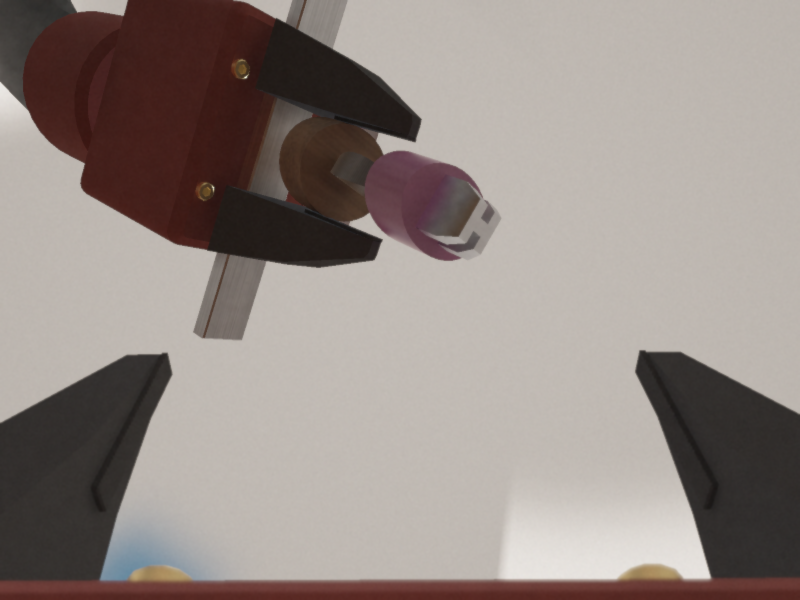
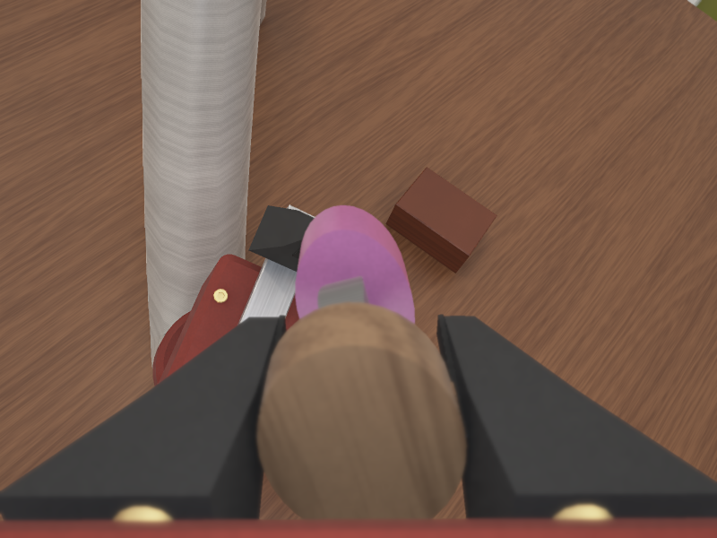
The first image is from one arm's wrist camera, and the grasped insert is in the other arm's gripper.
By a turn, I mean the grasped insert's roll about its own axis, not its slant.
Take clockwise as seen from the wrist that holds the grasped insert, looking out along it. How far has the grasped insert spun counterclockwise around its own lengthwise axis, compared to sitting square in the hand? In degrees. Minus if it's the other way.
+14

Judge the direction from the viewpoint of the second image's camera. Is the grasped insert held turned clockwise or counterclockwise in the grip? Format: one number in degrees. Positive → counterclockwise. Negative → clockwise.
+14

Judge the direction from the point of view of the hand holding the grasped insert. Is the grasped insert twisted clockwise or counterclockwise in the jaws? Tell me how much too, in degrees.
Counterclockwise, 14°

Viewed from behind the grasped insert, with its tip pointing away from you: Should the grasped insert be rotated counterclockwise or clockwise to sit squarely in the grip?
Clockwise
